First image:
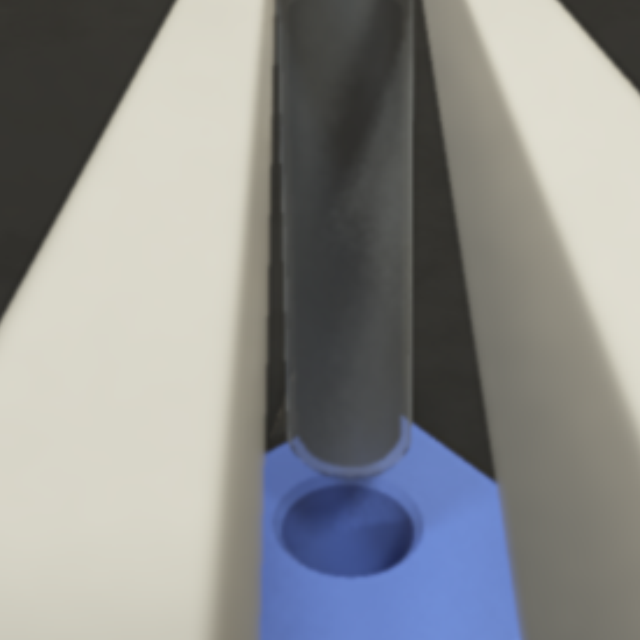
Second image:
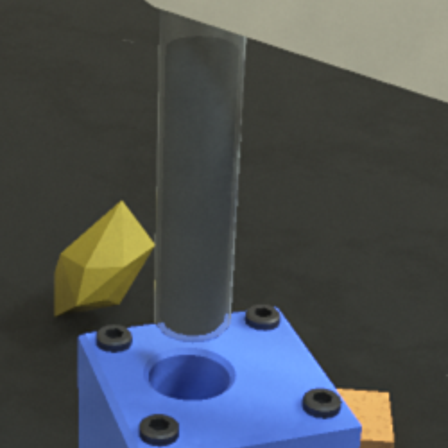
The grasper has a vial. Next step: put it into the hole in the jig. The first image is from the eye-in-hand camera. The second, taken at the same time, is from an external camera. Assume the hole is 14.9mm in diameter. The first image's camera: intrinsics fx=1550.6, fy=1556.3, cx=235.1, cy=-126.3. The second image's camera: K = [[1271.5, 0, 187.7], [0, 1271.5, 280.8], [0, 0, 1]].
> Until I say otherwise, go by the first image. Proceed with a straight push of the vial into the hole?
Yes. It's lined up and straight, so slide it straight in.
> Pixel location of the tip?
[349, 442]
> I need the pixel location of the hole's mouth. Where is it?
[347, 522]
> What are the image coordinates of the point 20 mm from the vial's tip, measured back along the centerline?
[347, 281]
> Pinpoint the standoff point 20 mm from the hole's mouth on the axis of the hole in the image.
[347, 368]
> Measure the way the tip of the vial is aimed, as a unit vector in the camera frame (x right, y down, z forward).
[0.03, 0.96, 0.29]
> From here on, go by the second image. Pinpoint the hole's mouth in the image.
[189, 373]
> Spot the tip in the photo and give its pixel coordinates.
[192, 323]
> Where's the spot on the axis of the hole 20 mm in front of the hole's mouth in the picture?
[194, 277]
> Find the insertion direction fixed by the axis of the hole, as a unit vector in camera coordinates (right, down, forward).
[-0.04, 0.86, 0.51]
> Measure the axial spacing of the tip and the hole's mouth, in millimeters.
10.5
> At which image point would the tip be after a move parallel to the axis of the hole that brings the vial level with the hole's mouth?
[189, 372]
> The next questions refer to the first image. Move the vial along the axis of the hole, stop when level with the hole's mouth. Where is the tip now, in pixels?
[349, 521]
